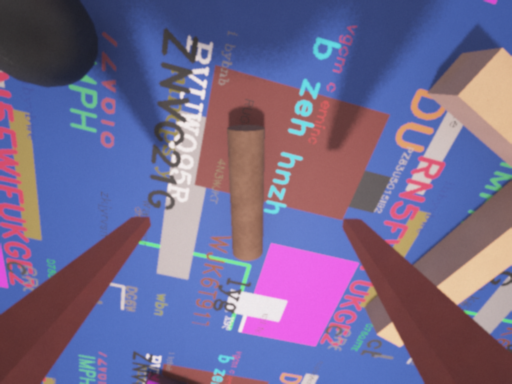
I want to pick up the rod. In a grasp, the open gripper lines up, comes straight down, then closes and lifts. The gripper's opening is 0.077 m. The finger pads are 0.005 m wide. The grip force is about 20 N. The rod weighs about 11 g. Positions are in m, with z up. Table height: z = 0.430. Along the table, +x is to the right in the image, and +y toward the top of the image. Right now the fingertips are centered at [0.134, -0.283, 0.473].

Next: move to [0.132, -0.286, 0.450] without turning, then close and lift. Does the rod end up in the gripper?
No.

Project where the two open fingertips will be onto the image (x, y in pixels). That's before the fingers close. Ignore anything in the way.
[166, 203] and [323, 205]
